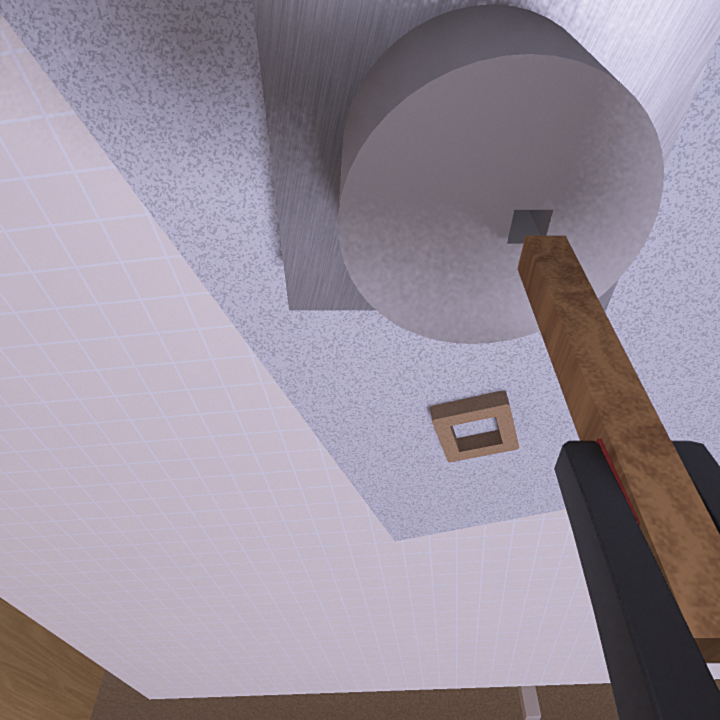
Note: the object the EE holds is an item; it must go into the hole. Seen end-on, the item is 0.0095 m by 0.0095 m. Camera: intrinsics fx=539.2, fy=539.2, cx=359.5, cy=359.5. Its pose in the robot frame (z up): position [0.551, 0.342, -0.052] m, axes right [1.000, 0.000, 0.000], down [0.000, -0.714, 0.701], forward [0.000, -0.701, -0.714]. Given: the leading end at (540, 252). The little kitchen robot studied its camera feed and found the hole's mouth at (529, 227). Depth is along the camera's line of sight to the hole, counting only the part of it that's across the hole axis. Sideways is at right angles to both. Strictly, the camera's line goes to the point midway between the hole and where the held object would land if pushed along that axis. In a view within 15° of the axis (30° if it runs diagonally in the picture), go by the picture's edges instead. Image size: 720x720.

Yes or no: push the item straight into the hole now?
Yes. It's lined up and straight, so push it straight in.
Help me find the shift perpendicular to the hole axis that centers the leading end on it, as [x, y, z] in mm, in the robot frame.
[-0.1, 0.0, 0.0]
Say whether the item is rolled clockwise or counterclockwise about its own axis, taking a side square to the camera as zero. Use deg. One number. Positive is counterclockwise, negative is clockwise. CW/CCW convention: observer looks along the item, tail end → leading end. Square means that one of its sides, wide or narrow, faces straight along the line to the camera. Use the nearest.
-31.2
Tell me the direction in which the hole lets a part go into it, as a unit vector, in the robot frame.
[0.00, 0.00, -1.00]
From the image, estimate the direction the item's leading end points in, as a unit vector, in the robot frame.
[0.00, 0.00, -1.00]
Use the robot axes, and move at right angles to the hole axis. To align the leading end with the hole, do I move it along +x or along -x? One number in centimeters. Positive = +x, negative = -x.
0.0
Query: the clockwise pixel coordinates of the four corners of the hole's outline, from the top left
(514, 210), (553, 210), (544, 243), (507, 243)
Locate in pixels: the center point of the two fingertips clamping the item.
(624, 451)
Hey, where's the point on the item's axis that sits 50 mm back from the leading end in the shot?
(609, 411)
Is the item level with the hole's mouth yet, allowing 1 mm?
no
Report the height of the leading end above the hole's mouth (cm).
1.2 cm
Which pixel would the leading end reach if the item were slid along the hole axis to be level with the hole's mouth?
(530, 227)
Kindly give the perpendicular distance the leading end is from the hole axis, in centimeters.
0.0 cm
